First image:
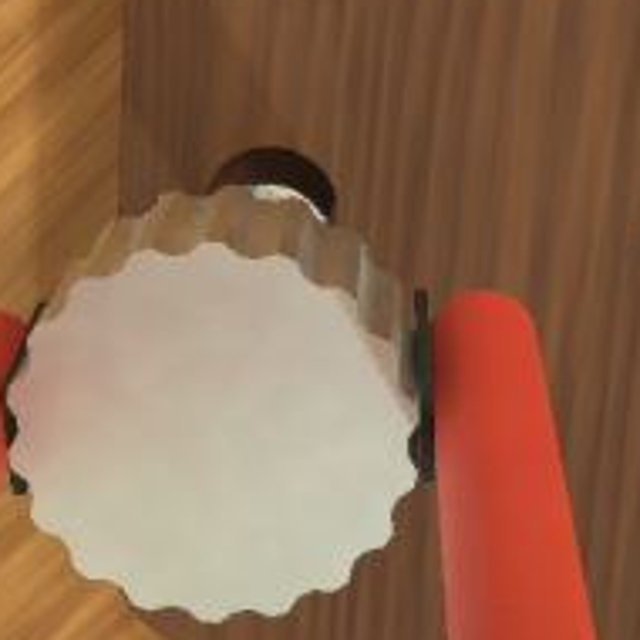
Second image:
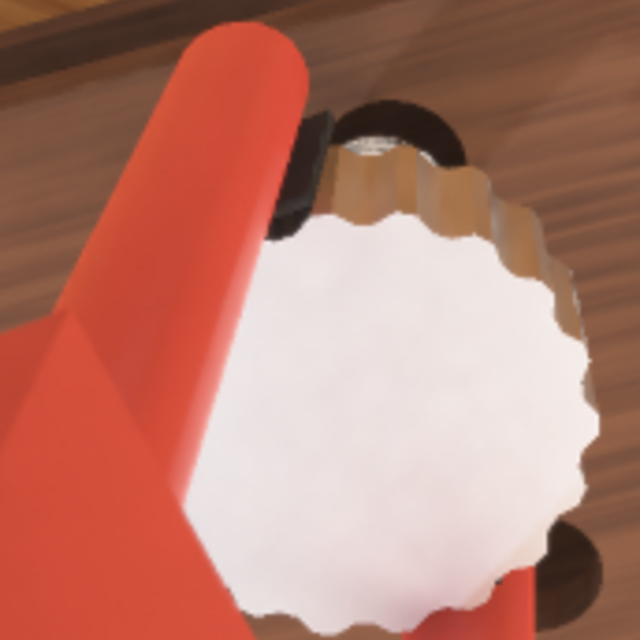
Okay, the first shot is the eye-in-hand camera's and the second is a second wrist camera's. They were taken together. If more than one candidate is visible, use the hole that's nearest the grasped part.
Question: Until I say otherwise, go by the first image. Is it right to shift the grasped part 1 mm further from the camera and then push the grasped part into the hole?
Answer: Not yet. That move goes the wrong way. Swing the grasped part's tail end 3 degrees to the right and 4 degrees further from the camera, pivoting on its tip. Shift the grasped part 1 mm nearer to the camera. Then push it straight in.

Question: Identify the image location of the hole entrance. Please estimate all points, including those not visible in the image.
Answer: (270, 207)

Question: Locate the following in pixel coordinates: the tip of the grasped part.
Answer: (266, 241)

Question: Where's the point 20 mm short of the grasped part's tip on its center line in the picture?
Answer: (244, 319)

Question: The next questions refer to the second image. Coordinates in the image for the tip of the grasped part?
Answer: (377, 200)

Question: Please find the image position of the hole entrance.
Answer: (391, 169)

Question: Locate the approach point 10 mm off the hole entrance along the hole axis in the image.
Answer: (384, 214)

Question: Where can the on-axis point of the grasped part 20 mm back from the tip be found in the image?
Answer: (371, 292)

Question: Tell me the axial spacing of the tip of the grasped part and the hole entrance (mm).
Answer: 6 mm

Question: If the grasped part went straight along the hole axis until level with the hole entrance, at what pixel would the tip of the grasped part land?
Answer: (382, 171)

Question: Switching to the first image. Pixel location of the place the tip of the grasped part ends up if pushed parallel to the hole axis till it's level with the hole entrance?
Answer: (270, 215)
